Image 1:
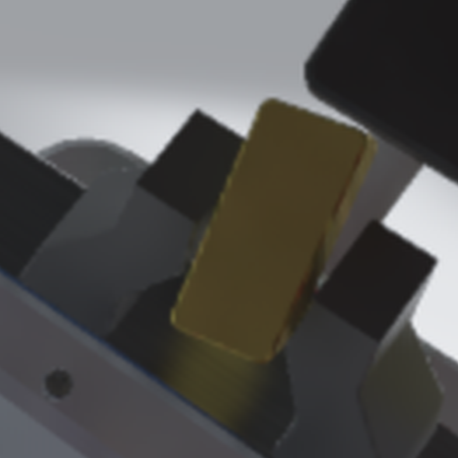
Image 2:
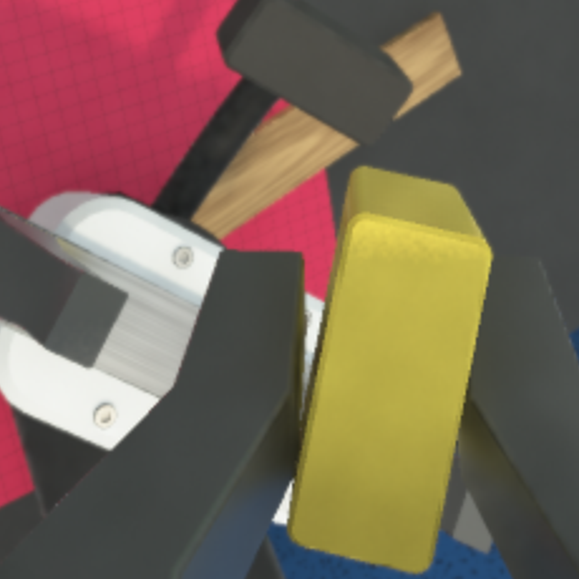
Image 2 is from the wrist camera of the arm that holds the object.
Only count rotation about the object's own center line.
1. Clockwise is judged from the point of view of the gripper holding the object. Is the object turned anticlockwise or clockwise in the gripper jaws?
clockwise
